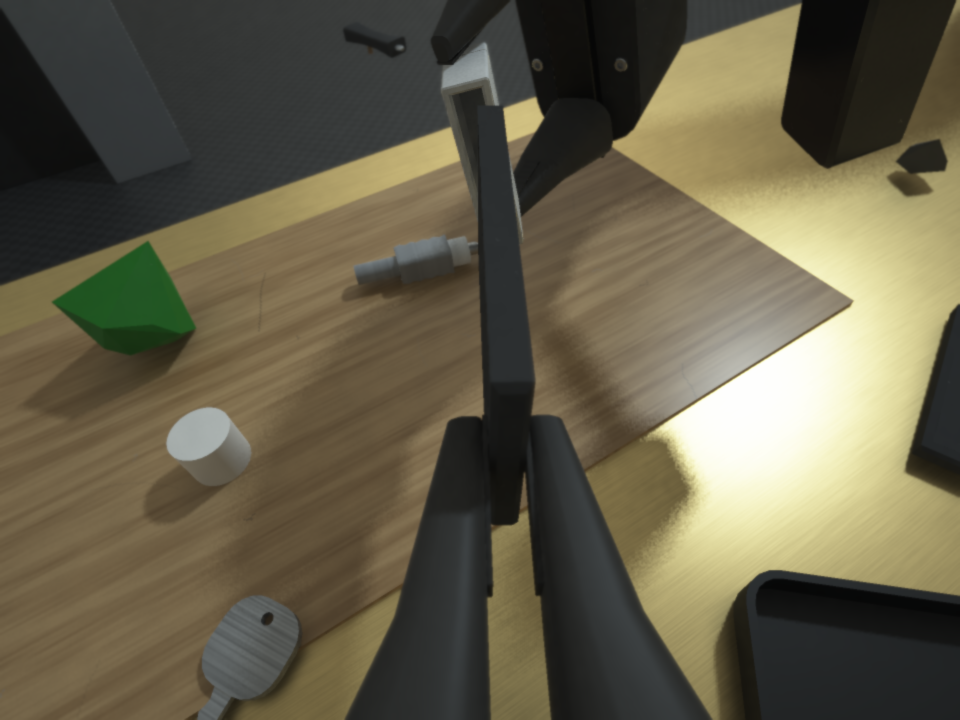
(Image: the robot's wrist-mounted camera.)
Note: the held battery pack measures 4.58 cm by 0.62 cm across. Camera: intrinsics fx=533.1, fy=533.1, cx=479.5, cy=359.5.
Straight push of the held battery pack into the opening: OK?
No. Roll the held battery pack 13° anticlockwise, as seen from its tail end. Then guide it straight in.

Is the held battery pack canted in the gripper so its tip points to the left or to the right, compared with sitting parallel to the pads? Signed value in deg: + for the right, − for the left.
0
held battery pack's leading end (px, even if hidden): (489, 187)
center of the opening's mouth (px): (487, 176)
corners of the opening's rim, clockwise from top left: (451, 96), (481, 88), (515, 239), (491, 244)
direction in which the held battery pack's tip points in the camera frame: [-0.02, -0.76, 0.65]
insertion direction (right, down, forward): [-0.02, -0.76, 0.65]
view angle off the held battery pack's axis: 31°
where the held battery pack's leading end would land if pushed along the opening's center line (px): (488, 174)
